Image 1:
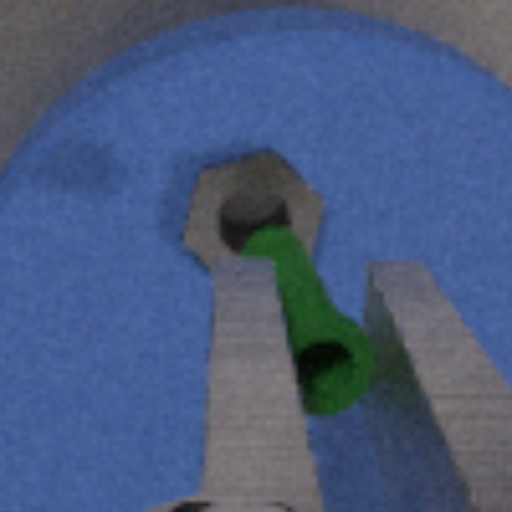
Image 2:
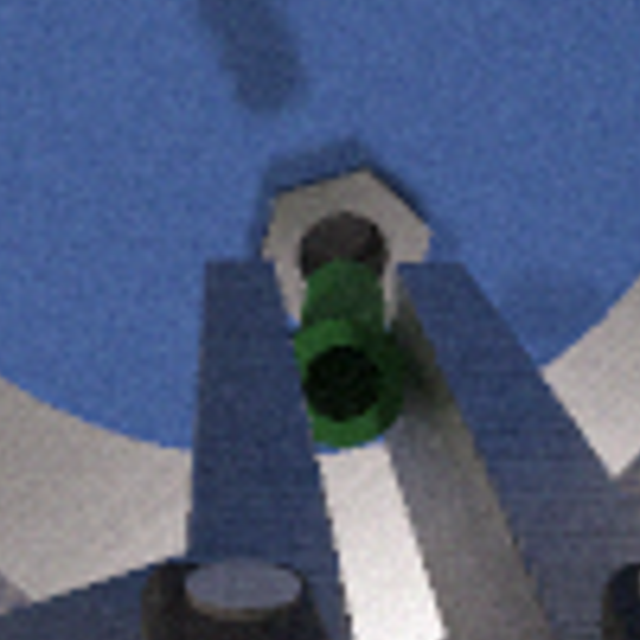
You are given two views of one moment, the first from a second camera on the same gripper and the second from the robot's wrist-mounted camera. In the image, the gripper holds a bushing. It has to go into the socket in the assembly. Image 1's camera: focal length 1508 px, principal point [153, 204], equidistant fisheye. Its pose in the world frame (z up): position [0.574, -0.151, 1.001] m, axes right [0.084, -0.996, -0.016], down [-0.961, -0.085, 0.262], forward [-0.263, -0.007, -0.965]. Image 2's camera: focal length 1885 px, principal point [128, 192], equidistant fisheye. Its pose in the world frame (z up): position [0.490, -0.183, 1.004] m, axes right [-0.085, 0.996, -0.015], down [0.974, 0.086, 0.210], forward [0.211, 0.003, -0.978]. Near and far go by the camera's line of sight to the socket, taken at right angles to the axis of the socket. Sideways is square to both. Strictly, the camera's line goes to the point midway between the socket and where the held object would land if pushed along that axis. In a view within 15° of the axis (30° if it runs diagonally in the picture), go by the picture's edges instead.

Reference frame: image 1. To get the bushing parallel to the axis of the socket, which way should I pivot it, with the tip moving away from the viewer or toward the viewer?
Away

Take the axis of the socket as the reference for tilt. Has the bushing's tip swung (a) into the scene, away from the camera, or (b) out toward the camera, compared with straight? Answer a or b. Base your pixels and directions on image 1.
b

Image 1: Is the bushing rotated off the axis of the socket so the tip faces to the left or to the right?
Left

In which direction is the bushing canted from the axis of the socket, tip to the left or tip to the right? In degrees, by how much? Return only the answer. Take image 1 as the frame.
Left, 5°

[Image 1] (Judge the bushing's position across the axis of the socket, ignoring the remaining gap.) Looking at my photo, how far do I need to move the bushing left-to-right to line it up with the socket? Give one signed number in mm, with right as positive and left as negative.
-1.2 mm

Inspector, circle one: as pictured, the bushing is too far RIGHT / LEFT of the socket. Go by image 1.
Right
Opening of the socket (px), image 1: [253, 222]
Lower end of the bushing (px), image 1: [272, 258]
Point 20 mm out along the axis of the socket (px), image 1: [263, 278]
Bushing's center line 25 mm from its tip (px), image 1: [319, 359]
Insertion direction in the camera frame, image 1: [0.02, -0.26, 0.96]
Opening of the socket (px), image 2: [343, 257]
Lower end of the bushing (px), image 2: [344, 299]
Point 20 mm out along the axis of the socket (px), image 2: [368, 319]
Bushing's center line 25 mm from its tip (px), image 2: [341, 376]
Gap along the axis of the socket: 13.6 mm
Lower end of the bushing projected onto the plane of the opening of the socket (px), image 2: [329, 258]
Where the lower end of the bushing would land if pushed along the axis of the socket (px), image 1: [265, 221]

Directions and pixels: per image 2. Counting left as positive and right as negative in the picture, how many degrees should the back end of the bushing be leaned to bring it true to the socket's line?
-4°
